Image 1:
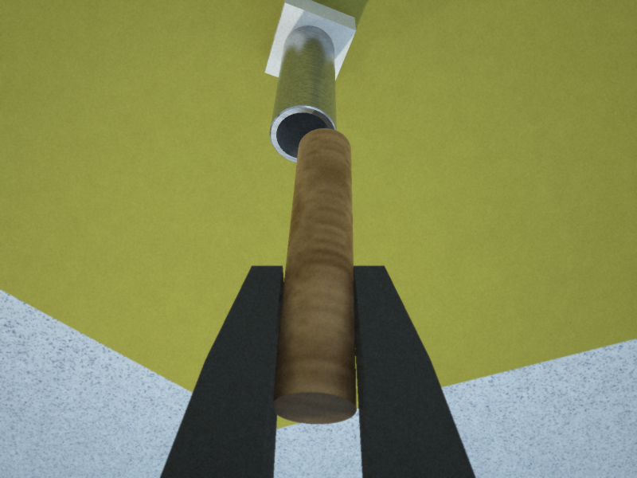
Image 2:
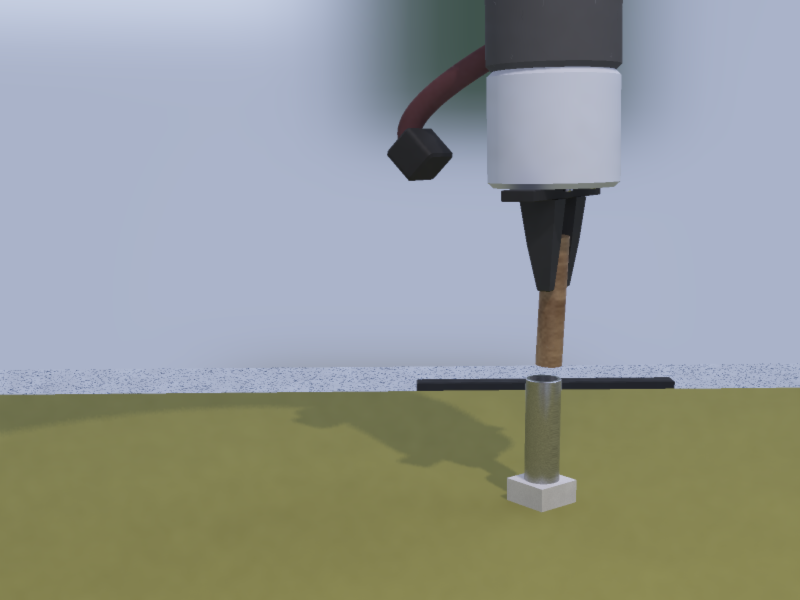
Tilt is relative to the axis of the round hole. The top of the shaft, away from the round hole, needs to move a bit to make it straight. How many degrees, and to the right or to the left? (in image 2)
2° to the left
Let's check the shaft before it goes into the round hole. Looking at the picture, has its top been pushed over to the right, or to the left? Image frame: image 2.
Right
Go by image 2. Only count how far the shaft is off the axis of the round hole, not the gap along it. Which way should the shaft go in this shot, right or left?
It should go left.
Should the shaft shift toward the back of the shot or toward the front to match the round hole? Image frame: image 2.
Toward the front
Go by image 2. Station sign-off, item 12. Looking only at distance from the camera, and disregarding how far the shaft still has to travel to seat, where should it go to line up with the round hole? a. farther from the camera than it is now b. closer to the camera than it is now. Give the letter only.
b
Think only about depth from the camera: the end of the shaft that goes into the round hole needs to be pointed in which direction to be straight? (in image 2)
Toward the camera
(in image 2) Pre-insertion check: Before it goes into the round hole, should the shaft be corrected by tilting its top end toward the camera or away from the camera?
Its top end should be tilted 2° away from the camera.
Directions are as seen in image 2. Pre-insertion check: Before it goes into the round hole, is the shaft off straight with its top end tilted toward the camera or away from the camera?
Its top end is tilted 2° toward the camera.
